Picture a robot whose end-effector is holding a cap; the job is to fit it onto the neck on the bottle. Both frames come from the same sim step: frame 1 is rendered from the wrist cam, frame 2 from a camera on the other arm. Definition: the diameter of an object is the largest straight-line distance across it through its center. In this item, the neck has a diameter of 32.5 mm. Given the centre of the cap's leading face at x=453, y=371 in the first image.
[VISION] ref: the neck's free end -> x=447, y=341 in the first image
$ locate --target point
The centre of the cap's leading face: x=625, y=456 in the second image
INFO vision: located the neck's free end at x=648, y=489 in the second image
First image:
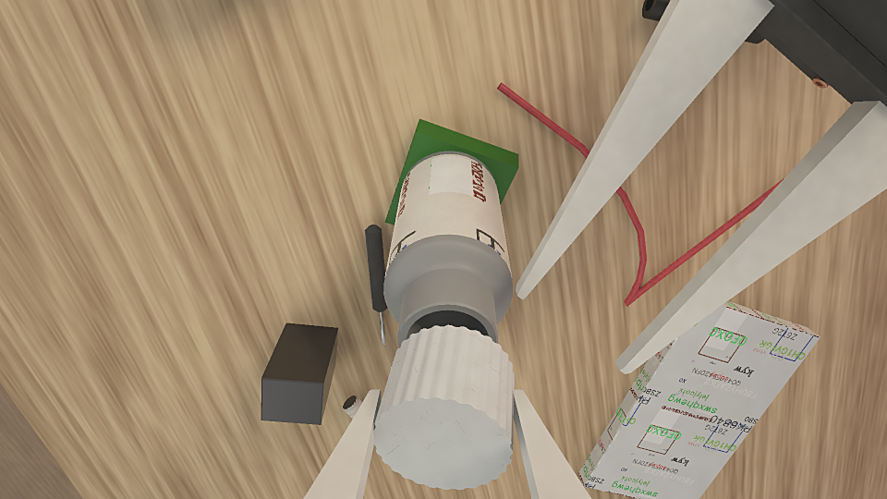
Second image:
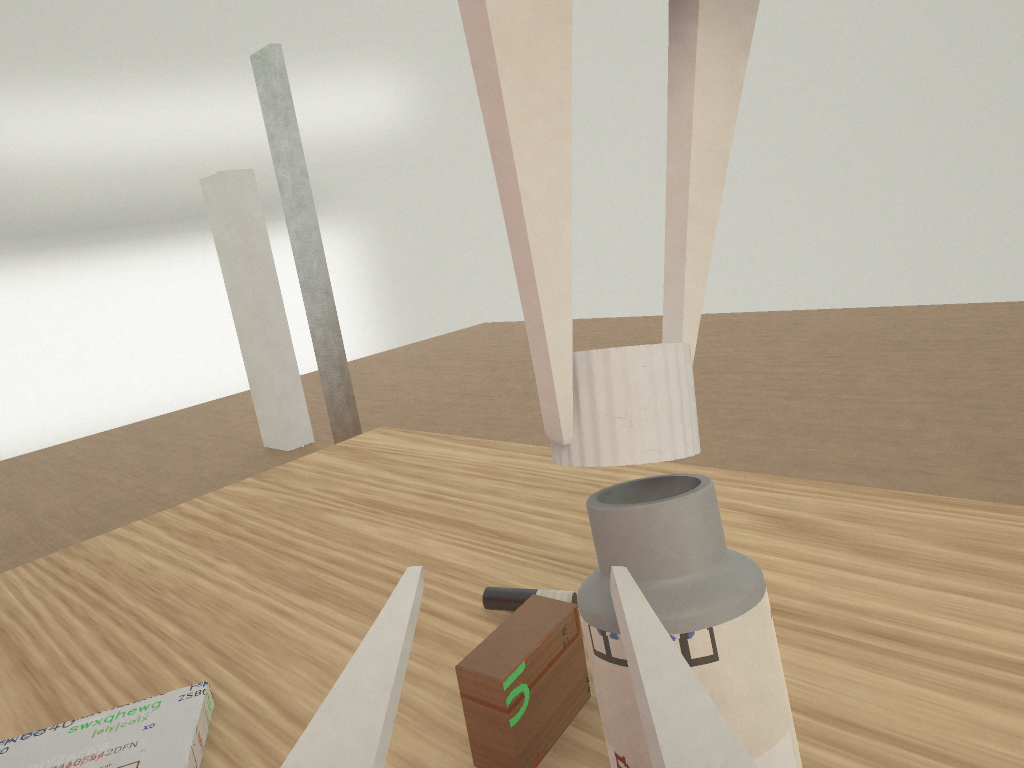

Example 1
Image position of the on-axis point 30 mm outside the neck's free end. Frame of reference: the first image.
x=446, y=420

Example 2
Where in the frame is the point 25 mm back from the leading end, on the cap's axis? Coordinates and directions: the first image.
x=442, y=439

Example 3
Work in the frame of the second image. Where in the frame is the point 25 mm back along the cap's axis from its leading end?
x=616, y=360

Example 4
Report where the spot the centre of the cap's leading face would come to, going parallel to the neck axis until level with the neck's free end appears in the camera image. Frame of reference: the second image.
x=632, y=490

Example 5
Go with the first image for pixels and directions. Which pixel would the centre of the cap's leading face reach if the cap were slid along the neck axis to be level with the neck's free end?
x=453, y=350

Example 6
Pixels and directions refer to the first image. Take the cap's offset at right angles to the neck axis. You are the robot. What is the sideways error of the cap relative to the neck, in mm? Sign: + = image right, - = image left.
+1.7 mm

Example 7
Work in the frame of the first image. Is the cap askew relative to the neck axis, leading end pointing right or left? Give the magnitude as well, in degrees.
Right, 7°

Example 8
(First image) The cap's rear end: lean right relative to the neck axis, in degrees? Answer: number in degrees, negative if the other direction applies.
-7

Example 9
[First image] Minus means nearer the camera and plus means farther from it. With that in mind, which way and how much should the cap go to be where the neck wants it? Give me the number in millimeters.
-3.9 mm

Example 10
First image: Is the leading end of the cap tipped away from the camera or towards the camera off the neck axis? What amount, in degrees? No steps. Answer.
Away, 2°

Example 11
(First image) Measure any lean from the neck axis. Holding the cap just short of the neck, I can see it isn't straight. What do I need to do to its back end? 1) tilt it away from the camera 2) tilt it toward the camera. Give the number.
1
